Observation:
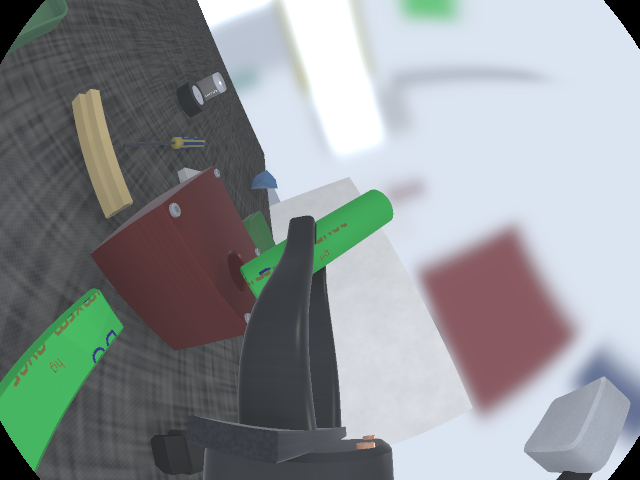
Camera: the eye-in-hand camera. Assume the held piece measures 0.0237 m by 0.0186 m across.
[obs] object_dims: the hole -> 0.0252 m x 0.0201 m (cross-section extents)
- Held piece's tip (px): (250, 287)
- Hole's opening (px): (239, 271)
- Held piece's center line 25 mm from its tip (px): (290, 262)
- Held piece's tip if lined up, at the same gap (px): (253, 266)
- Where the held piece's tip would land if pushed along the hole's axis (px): (235, 293)

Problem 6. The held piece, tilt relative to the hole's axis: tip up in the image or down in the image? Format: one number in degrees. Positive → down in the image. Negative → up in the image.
12

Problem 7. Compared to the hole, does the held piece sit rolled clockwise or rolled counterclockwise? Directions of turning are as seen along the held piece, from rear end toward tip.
Counterclockwise

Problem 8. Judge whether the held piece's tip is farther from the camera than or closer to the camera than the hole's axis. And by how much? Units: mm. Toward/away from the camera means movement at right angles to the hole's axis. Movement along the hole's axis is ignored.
16.0 mm closer

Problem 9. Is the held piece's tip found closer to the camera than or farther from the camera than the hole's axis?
Closer

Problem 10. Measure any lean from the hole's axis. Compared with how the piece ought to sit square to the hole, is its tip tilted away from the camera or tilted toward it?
Toward it

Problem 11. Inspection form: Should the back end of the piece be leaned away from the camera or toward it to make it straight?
The back end should be leaned 20° toward the camera.

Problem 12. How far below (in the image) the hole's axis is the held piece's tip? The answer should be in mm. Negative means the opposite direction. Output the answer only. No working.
10.5

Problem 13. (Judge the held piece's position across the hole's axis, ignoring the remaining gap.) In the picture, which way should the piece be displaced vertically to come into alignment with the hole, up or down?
Up
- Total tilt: 24 deg
